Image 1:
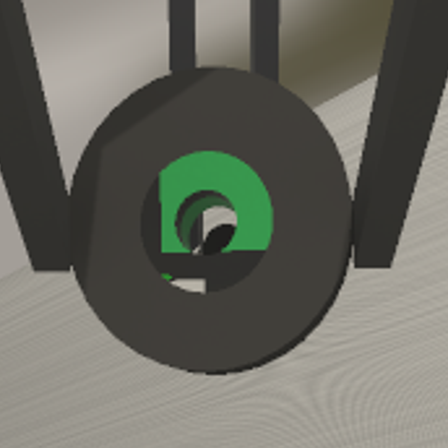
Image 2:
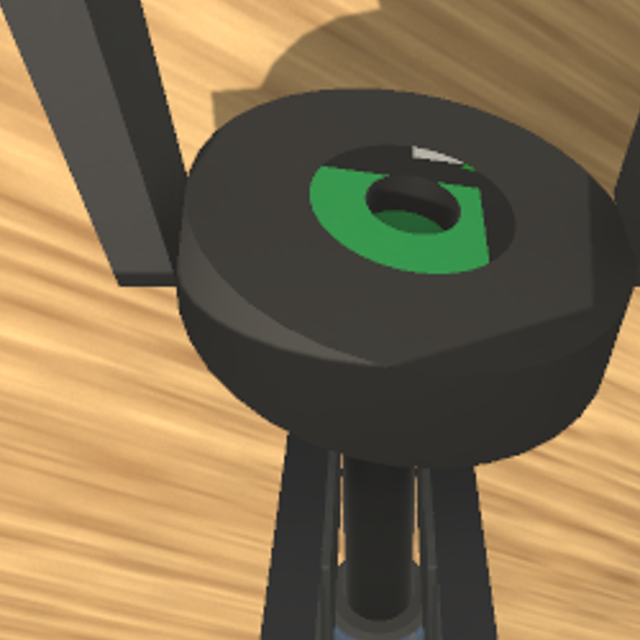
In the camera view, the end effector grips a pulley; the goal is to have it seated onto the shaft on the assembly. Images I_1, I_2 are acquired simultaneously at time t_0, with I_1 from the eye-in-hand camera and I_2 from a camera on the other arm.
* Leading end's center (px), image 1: (217, 237)
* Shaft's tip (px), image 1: (226, 249)
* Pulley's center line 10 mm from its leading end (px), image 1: (205, 223)
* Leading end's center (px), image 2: (393, 294)
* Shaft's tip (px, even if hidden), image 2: (378, 318)
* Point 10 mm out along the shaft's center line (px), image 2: (378, 226)
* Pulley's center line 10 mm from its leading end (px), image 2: (412, 205)
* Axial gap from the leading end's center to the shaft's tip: 4 mm
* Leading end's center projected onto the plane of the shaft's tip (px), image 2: (393, 327)
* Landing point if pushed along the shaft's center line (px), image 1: (217, 240)
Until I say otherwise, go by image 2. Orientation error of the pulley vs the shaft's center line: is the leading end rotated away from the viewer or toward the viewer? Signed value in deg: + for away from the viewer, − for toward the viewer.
5.0
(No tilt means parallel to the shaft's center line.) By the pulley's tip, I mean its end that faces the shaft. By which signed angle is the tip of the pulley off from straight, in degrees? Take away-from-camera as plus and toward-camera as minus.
+5.0°
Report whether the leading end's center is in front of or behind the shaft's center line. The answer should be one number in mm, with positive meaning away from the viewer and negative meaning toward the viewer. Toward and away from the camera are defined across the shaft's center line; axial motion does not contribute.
-1
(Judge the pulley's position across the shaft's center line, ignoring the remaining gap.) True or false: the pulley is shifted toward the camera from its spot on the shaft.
True
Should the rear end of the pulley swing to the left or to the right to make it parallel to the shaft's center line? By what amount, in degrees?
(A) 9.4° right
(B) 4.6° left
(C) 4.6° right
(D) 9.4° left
D
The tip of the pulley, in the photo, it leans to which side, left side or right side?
left
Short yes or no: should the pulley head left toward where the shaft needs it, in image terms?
Yes
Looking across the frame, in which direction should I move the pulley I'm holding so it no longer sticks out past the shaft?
To the left.
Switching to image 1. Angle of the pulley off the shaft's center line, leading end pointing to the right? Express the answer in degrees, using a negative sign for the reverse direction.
9.4
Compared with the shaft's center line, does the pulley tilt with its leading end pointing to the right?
Yes
